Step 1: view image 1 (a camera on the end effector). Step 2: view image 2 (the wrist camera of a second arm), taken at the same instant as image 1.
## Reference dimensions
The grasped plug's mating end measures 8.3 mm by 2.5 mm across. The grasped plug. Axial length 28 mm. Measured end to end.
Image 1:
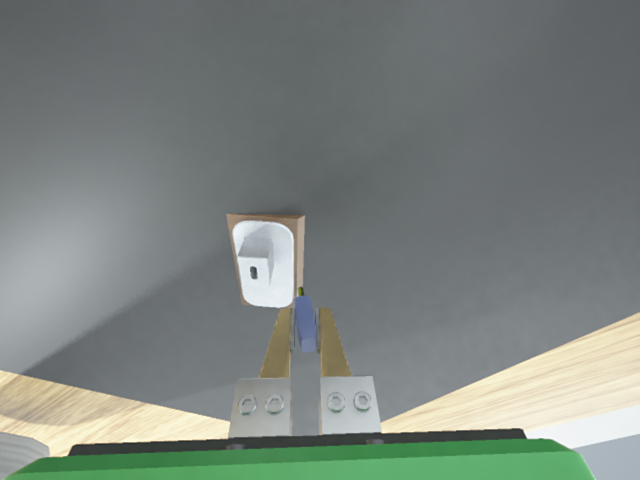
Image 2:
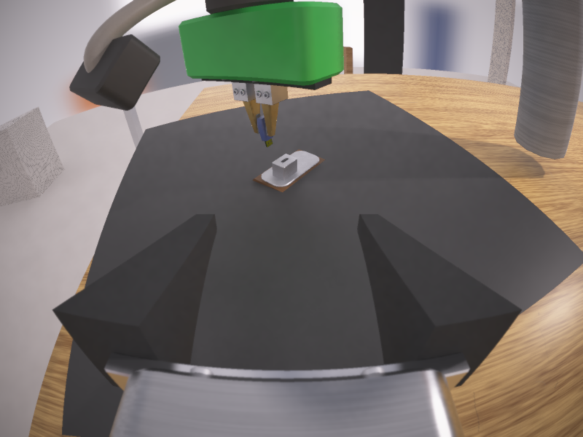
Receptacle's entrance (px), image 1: (253, 273)
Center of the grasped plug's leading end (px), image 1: (300, 292)
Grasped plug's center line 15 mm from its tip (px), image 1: (304, 318)
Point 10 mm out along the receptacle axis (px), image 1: (249, 289)
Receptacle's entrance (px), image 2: (284, 160)
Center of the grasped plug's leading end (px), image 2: (269, 145)
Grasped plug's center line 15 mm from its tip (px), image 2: (265, 130)
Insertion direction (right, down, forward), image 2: [0.01, 0.73, 0.68]
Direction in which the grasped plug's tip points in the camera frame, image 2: [0.21, 0.76, 0.61]
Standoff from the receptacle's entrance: 5.1 mm
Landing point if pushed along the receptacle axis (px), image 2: (269, 150)
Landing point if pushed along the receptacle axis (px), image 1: (301, 284)

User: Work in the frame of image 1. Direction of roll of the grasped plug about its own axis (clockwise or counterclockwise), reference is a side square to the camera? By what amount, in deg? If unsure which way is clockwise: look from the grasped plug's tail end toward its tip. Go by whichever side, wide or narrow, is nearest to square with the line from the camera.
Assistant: 5.6 degrees clockwise

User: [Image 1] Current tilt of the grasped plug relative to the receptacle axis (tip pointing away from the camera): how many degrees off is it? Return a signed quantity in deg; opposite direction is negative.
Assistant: 5.8

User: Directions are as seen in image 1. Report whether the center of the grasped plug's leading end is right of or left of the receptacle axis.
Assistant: Right

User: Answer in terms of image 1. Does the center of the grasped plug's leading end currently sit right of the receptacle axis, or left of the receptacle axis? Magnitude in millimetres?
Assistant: 22.6 mm right

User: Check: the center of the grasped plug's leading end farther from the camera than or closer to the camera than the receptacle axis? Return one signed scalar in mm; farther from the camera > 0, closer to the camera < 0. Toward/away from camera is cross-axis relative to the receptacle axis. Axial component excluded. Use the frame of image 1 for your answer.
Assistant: 1.7

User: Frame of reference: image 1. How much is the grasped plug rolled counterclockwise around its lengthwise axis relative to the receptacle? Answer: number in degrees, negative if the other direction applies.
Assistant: 1.6

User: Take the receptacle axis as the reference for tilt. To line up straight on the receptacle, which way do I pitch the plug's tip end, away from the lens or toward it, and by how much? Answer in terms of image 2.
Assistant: Away from the lens, 5.1°
